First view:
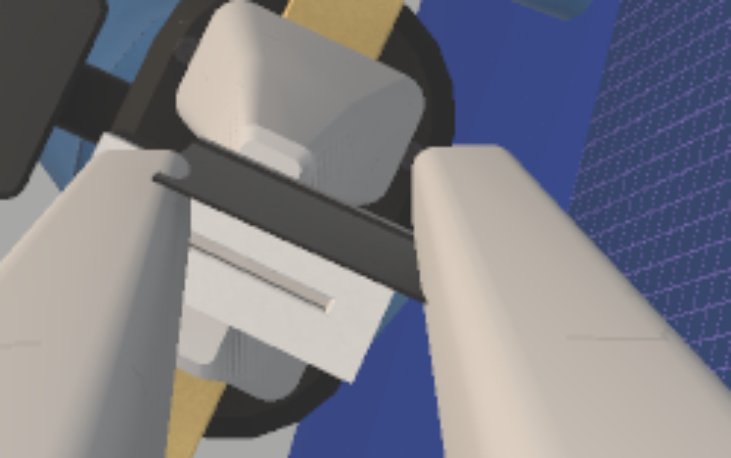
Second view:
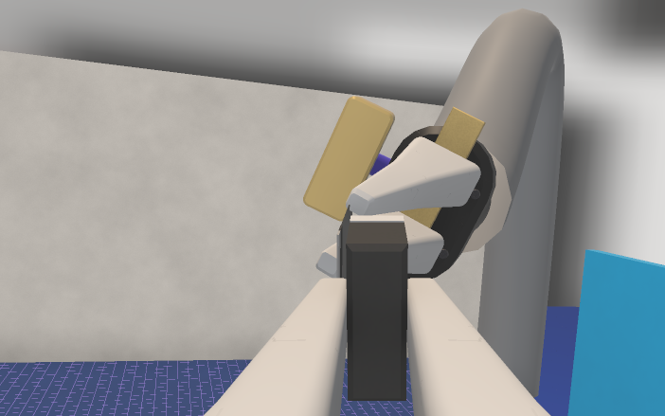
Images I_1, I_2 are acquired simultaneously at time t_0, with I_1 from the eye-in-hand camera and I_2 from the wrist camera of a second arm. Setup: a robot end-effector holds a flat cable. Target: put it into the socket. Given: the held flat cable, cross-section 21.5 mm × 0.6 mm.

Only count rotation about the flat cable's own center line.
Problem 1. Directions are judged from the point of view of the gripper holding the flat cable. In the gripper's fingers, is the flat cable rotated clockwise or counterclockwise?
clockwise
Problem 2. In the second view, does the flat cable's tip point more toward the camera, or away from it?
toward
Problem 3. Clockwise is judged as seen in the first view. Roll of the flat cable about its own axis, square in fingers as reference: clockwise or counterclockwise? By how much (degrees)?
clockwise, 25°
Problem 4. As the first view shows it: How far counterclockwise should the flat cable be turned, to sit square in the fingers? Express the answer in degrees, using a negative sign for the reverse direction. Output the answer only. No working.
25
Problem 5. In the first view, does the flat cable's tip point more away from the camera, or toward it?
away
